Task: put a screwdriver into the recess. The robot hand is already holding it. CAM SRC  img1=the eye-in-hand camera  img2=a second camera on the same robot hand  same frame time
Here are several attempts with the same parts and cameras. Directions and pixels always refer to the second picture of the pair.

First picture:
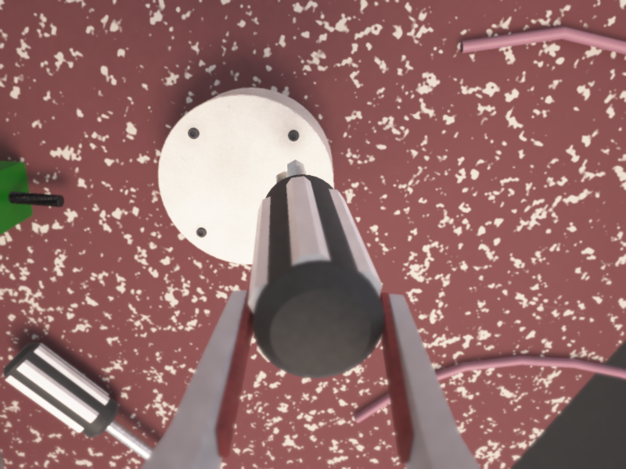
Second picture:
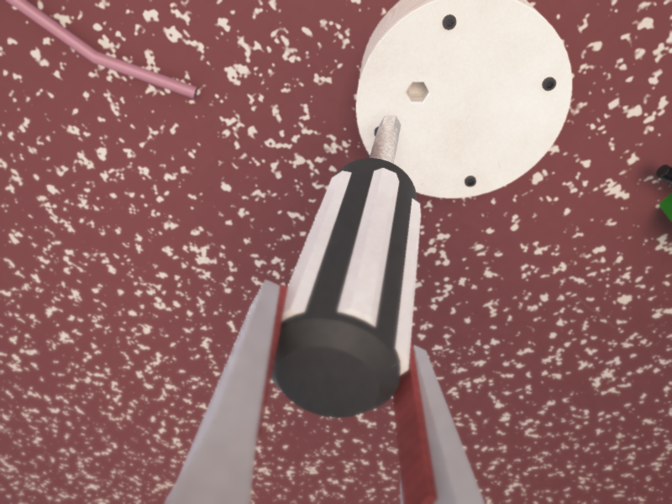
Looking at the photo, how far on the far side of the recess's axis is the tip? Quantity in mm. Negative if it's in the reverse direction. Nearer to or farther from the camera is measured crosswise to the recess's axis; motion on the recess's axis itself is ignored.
+4.5
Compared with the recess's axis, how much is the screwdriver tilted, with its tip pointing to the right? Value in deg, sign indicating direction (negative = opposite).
+5
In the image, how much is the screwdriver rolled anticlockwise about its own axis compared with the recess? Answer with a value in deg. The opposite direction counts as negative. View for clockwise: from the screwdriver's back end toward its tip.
0
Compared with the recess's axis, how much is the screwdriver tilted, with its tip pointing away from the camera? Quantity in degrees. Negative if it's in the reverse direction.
+3
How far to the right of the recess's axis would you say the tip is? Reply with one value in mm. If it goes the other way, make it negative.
-10.1
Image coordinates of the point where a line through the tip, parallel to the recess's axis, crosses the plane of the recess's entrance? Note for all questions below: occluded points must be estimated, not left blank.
(390,107)
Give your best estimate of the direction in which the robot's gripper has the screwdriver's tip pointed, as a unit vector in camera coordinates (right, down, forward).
[0.18, -0.57, 0.80]

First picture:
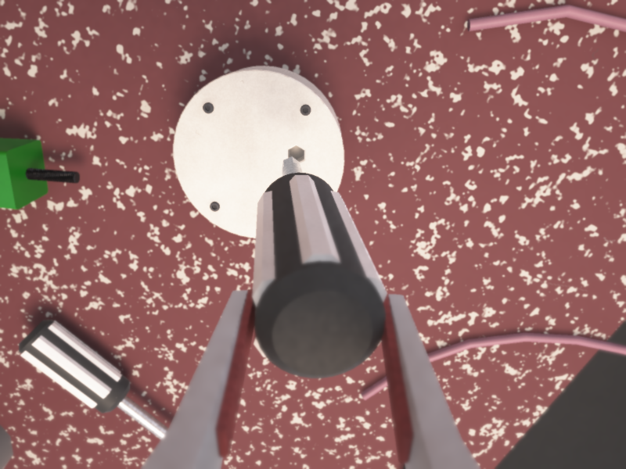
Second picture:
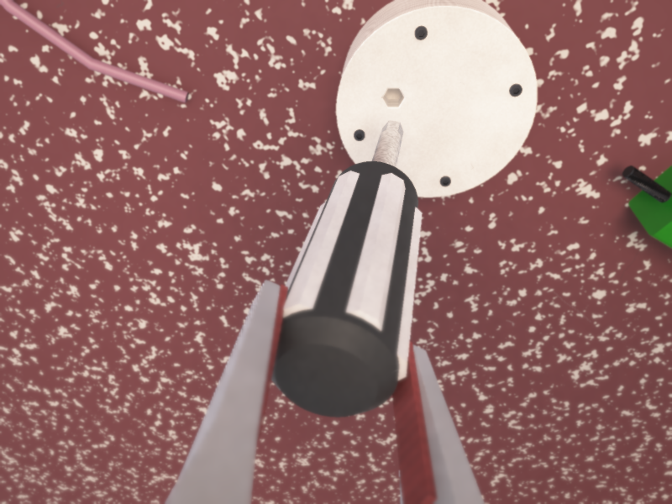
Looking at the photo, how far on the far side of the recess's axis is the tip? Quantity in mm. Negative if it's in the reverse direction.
+1.7
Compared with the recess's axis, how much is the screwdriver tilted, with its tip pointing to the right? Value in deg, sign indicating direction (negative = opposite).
+5
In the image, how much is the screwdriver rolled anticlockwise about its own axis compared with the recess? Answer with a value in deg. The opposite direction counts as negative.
-8
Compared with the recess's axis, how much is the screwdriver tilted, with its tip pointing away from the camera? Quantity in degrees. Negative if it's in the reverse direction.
+3
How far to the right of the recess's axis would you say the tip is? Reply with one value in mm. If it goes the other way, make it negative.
-0.2
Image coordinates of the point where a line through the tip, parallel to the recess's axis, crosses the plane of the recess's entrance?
(393,102)
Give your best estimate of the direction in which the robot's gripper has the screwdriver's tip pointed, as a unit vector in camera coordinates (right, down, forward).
[0.19, -0.55, 0.81]

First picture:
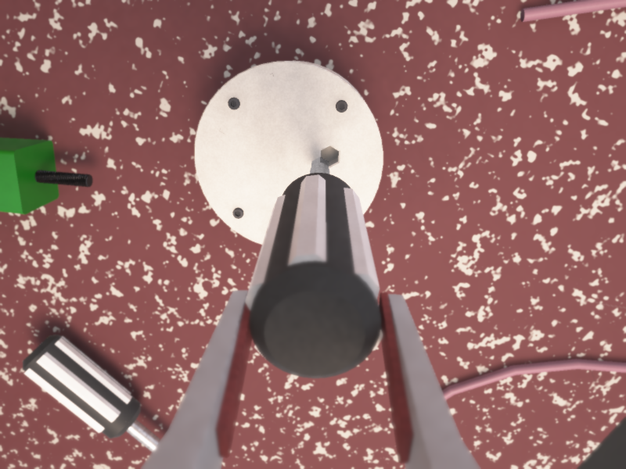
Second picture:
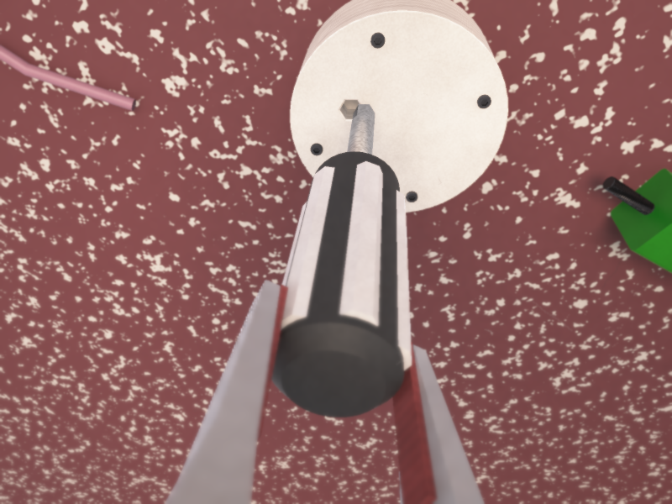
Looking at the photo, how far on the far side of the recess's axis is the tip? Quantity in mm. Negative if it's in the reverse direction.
-1.4
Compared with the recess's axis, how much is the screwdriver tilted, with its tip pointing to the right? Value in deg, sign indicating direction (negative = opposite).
+1
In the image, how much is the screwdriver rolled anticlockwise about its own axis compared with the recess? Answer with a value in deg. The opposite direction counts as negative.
+1
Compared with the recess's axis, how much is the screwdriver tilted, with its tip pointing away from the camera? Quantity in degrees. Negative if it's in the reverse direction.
+3
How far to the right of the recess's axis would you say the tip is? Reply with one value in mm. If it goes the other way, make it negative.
+4.5
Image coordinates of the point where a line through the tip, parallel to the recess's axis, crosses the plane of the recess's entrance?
(364,107)
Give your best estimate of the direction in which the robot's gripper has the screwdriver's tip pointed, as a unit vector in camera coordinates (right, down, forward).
[0.09, -0.60, 0.79]

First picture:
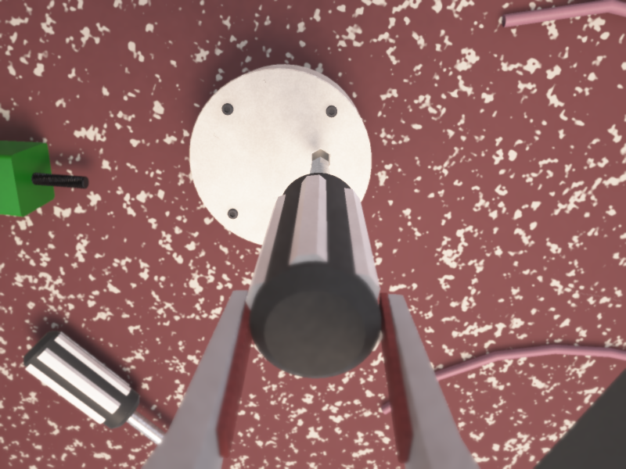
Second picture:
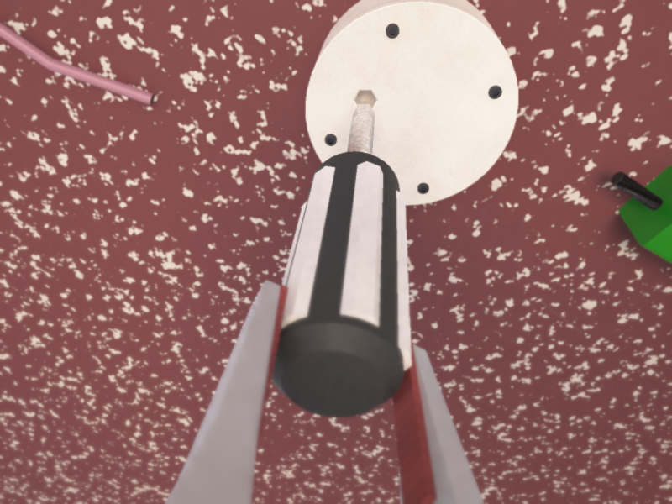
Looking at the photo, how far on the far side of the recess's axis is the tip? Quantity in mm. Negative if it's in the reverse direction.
0.0
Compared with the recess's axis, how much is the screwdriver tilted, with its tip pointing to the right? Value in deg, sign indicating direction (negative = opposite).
0
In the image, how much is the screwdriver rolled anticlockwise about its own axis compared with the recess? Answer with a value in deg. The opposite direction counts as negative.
0
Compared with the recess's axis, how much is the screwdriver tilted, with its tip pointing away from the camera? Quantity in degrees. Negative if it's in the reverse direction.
0
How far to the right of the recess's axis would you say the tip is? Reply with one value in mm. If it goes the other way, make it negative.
0.0
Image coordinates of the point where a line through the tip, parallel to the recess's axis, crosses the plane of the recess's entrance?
(365,100)
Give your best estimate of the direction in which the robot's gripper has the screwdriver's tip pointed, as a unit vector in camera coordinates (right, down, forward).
[0.09, -0.60, 0.79]

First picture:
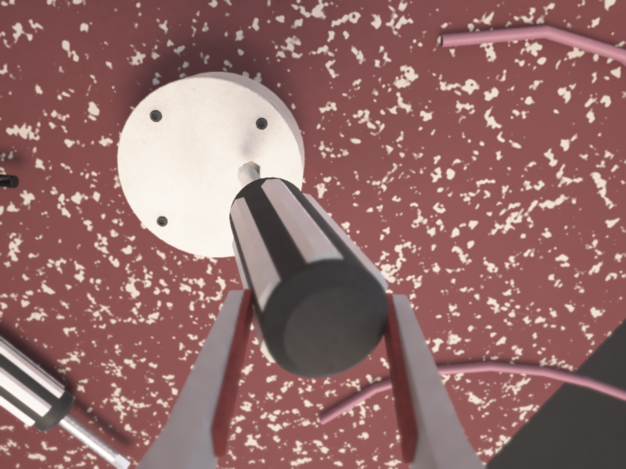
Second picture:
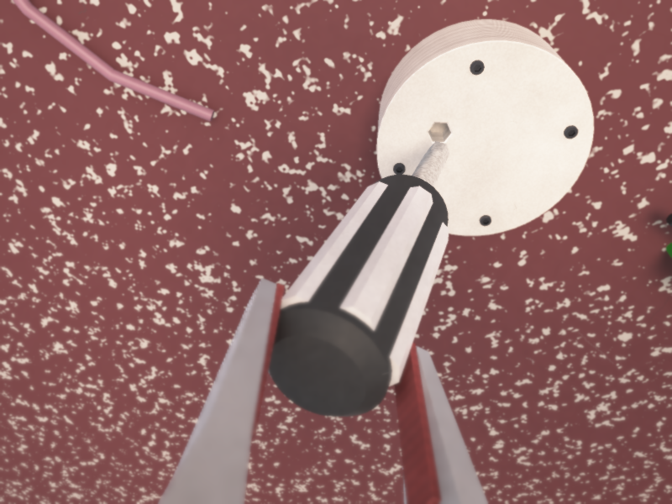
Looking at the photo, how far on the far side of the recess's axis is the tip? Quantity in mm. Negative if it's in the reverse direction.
+1.7
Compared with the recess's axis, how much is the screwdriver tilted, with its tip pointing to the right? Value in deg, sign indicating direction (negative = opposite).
+12
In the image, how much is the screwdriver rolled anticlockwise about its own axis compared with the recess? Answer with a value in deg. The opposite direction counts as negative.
-4
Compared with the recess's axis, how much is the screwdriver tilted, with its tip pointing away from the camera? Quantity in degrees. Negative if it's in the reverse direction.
+9
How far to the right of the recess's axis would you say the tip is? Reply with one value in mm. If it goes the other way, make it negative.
-1.1
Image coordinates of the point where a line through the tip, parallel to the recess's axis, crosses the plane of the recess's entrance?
(437,138)
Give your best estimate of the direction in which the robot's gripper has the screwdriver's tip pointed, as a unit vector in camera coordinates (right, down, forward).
[0.34, -0.48, 0.81]
